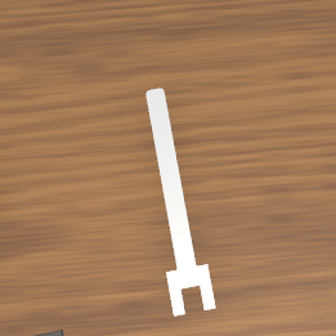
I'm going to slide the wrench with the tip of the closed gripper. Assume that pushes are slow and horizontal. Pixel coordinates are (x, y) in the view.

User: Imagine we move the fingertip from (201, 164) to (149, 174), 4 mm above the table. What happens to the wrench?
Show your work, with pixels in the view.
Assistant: In the view, it goes mostly left.
The center of mass is at (176, 209).
The push's line passes above the center of mass.
Pushing left, above the center of mass, turns it counterclockwise.
Answer: It slides, and turns counterclockwise by about 20° (seen from above).
